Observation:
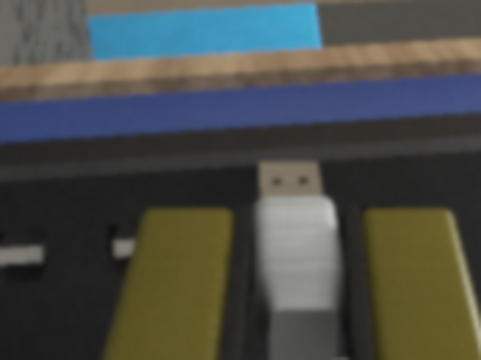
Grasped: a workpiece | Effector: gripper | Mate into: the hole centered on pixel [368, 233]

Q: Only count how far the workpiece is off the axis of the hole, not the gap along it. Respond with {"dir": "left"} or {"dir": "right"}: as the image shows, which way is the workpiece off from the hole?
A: {"dir": "left"}

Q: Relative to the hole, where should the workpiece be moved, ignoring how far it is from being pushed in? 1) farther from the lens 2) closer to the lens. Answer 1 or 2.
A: 1

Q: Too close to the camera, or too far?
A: Too close.

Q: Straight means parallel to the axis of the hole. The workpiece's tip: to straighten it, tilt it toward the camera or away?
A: Away, by 11°.

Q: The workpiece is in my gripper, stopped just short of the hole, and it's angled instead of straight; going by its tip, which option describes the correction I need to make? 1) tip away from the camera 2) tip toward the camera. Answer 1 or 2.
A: 1

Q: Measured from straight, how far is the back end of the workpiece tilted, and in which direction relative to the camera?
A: 11°, away from the camera
